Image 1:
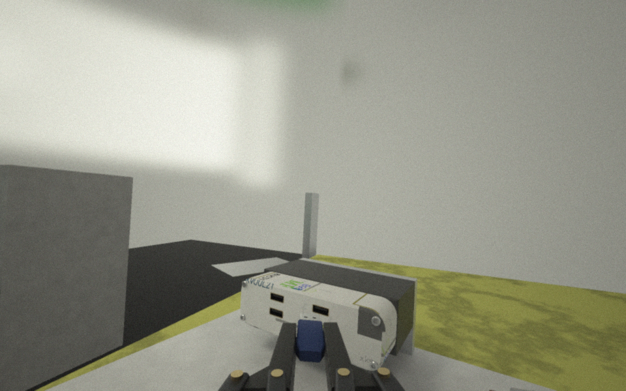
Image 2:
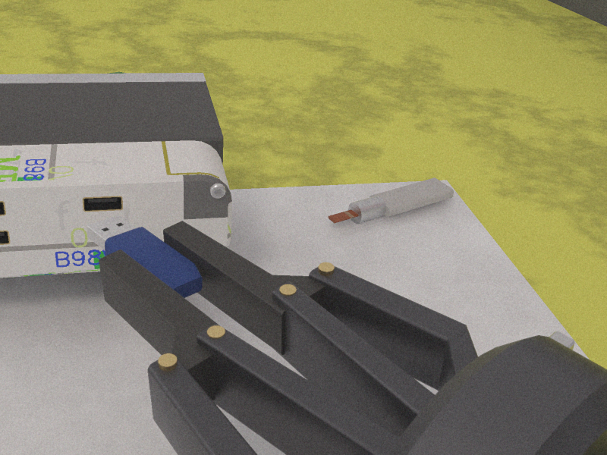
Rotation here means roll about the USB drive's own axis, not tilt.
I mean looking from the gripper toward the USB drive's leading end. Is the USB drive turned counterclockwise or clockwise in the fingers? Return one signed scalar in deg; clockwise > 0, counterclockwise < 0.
6

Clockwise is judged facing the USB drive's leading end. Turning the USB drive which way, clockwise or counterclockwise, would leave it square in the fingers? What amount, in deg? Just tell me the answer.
clockwise, 6 degrees

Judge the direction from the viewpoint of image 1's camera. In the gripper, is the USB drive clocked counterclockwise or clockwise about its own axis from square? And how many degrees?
clockwise, 6 degrees

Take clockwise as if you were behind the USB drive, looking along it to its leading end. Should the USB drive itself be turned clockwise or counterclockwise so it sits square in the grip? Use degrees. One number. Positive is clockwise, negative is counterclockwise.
-6

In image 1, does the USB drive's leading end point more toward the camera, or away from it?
away
